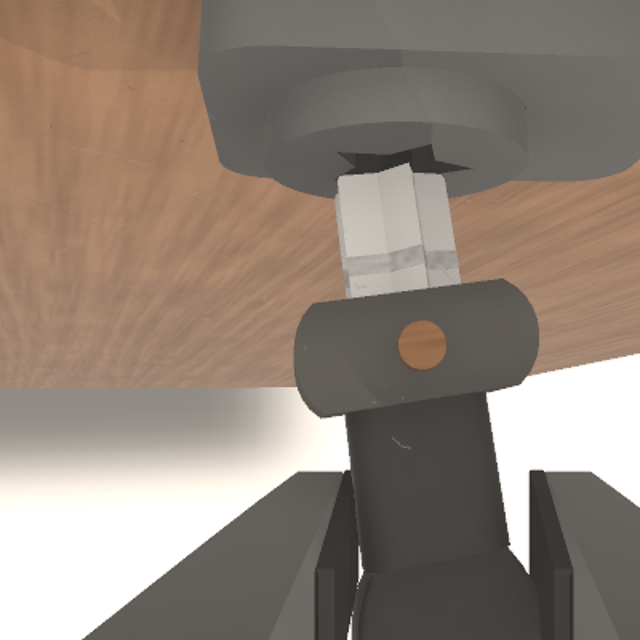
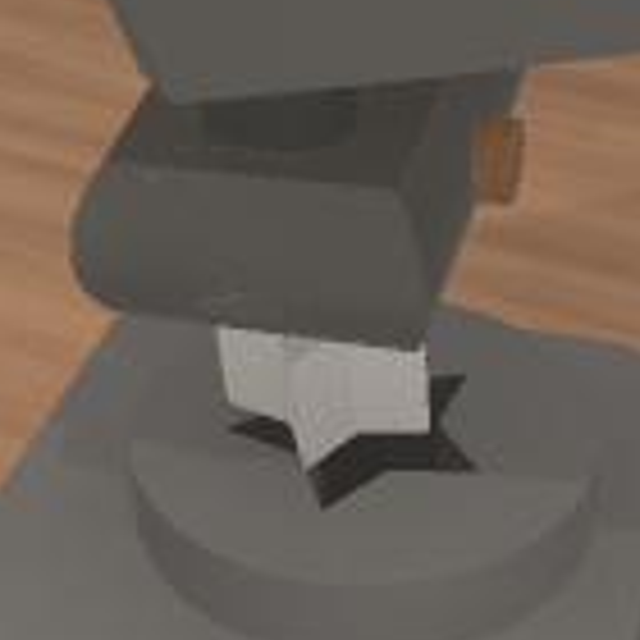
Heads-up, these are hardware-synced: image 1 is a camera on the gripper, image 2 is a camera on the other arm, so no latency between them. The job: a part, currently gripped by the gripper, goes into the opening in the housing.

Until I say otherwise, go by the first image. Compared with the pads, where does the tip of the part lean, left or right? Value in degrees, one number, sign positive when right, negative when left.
-9
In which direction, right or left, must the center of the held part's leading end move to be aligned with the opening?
Right
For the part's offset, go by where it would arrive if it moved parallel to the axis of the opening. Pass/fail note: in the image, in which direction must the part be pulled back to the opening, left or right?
Right
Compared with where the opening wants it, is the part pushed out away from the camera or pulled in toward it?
Pushed out
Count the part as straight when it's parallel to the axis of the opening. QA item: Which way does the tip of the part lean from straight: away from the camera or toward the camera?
The tip leans 2° toward the camera.
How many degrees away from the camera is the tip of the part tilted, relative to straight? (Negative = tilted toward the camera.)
-2°
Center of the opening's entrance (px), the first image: (397, 167)
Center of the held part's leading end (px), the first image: (384, 180)
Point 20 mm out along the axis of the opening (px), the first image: (400, 299)
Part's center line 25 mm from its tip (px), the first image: (406, 344)
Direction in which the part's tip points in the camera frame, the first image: [-0.15, -0.95, 0.29]
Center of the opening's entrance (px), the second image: (361, 425)
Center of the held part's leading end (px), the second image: (336, 396)
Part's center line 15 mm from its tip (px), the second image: (322, 261)
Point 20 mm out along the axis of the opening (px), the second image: (357, 224)
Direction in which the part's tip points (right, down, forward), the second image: [0.15, 0.74, 0.66]
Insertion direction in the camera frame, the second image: [0.09, 0.81, 0.58]
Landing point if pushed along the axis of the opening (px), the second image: (337, 407)
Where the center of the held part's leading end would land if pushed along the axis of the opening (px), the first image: (384, 172)
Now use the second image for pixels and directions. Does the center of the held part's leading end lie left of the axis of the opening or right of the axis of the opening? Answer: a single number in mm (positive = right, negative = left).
-2
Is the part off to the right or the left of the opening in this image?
The left
